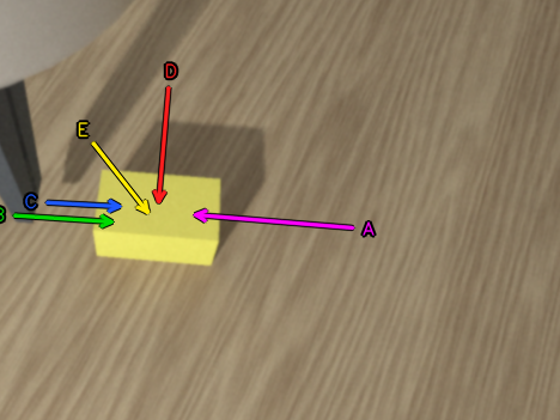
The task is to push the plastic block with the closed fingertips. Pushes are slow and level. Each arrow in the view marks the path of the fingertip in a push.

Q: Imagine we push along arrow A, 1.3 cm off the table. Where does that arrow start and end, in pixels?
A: From (352, 227) to (195, 214)

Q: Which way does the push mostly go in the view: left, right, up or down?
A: left

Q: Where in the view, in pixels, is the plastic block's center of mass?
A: (157, 218)

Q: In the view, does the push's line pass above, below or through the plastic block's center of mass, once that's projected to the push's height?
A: Through it

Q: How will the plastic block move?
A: It slides along with almost no turn.
